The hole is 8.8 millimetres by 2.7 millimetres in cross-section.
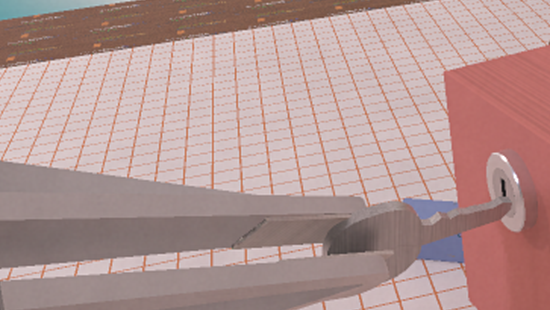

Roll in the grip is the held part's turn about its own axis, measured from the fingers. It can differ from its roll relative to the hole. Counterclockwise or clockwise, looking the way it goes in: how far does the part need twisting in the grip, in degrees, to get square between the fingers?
clockwise, 24.4 degrees
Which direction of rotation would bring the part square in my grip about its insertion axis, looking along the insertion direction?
Clockwise
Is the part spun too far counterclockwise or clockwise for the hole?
Clockwise
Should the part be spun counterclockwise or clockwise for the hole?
Counterclockwise
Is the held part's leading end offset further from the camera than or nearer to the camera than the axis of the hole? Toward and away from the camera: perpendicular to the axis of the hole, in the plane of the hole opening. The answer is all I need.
Nearer
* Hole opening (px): (504, 192)
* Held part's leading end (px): (509, 202)
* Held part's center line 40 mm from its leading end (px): (373, 246)
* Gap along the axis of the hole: 1.8 mm
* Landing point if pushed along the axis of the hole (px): (515, 201)
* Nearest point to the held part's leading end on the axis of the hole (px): (498, 194)
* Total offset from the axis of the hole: 6.9 mm
